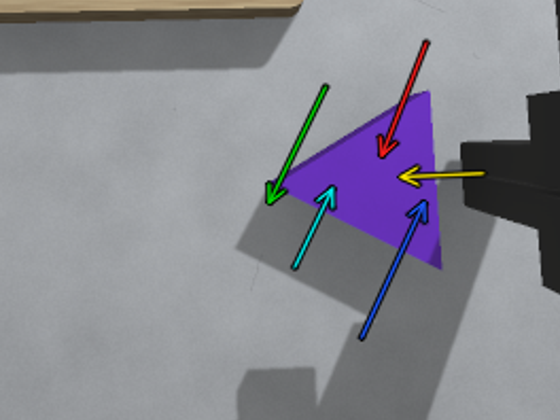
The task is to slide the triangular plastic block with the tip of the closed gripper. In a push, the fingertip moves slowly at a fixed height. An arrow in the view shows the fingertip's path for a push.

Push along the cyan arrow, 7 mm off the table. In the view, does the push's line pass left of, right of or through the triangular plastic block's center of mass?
Left of it

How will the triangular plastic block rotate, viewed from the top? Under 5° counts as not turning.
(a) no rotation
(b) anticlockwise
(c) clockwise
c
